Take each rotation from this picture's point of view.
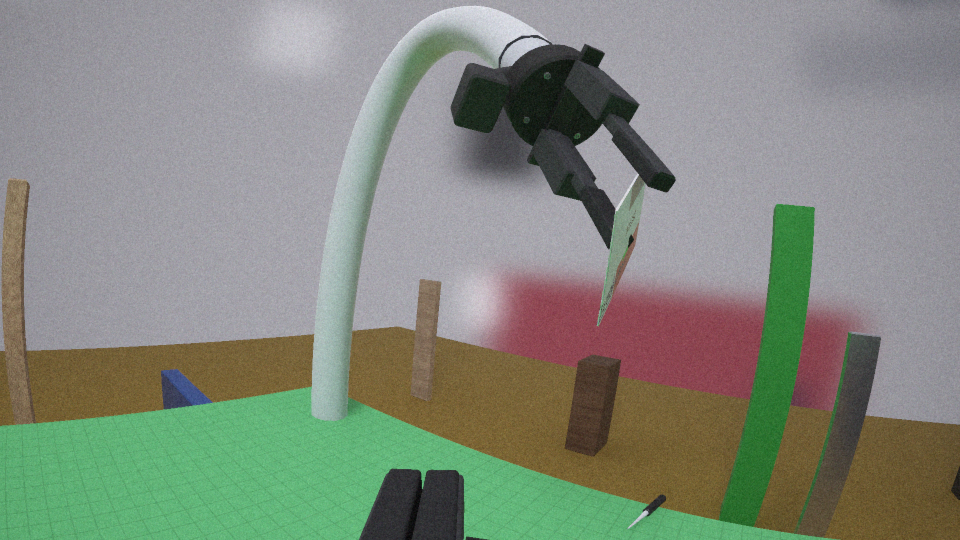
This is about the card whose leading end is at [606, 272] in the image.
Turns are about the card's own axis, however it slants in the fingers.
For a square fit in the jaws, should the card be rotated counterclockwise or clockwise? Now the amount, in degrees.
24° clockwise
